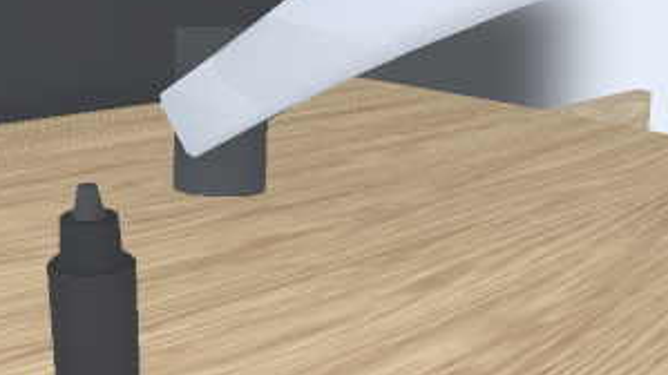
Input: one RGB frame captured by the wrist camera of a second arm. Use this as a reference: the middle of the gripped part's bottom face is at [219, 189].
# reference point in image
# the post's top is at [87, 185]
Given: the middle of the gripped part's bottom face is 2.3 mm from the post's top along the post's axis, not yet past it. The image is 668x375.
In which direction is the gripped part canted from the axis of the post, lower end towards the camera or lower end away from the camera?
Towards

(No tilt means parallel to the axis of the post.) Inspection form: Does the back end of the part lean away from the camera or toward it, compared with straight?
The back end leans 8° away from the camera.

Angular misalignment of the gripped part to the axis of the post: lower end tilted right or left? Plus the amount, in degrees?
Left, 3°

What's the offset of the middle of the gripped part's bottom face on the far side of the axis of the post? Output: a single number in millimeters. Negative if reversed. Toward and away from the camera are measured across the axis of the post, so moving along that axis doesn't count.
-14.9

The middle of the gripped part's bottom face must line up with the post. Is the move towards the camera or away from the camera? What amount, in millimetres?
Away, 14.9 mm

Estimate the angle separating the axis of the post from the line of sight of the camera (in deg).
74°

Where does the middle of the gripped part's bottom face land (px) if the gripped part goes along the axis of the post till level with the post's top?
[219, 201]

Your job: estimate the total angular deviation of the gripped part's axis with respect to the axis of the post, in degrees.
8°
